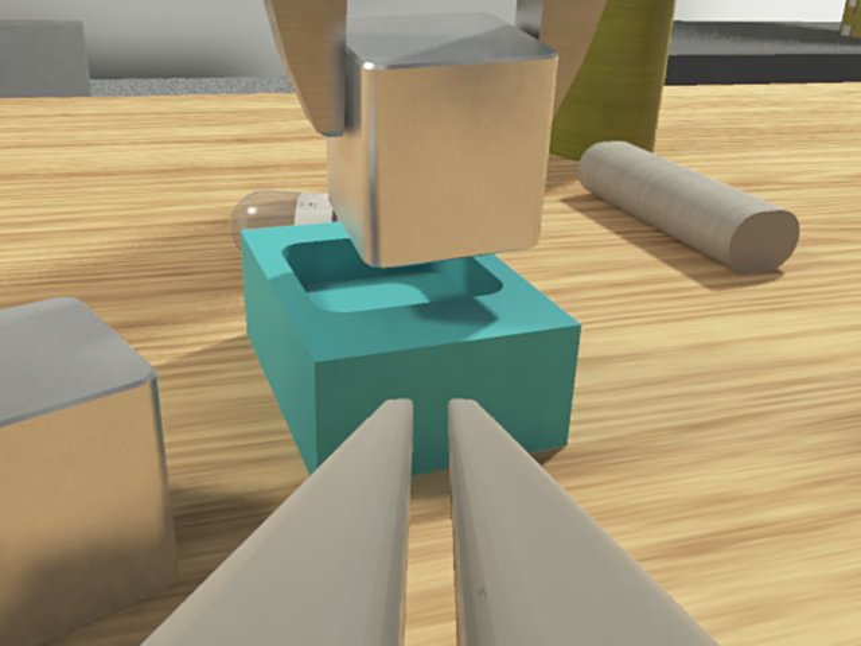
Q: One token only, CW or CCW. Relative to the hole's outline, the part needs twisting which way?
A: CCW

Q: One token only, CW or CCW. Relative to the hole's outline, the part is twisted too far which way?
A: CW

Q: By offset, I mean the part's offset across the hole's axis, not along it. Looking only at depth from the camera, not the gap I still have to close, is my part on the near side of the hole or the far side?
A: It's on the near side.

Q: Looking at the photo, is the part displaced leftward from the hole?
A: No

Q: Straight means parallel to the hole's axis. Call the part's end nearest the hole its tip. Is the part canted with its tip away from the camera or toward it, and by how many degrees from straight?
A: Tip away from the camera, 6.4°

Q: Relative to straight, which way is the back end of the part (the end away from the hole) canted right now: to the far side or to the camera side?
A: Camera side
